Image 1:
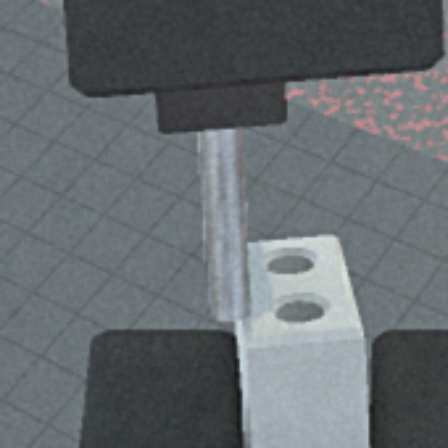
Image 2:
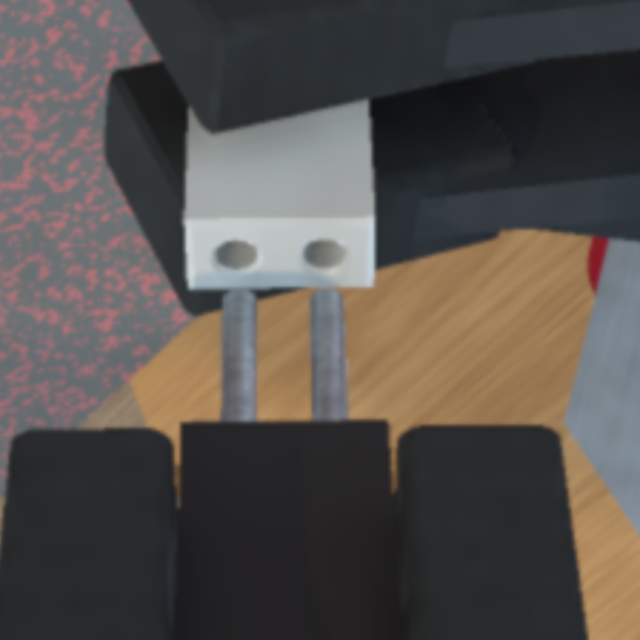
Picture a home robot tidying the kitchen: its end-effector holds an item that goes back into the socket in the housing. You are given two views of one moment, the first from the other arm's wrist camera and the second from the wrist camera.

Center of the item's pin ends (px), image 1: [227, 287]
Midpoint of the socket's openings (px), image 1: [294, 283]
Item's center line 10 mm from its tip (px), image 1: [217, 102]
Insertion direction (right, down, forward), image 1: [0.05, 0.98, 0.21]
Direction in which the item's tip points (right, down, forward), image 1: [0.05, 0.98, 0.21]
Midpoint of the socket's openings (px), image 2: [280, 258]
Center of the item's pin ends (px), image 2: [283, 300]
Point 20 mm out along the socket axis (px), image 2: [283, 558]
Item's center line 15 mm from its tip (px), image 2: [286, 518]
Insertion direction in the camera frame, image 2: [0.01, -0.61, 0.79]
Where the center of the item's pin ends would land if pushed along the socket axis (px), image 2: [283, 298]
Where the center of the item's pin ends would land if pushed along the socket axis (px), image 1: [228, 290]
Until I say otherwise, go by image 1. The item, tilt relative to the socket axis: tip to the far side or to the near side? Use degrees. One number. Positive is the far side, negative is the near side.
0
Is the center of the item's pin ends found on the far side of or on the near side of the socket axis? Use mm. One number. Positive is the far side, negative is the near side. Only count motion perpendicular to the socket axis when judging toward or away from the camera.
-0.3
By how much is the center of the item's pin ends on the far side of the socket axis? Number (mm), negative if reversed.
-0.3
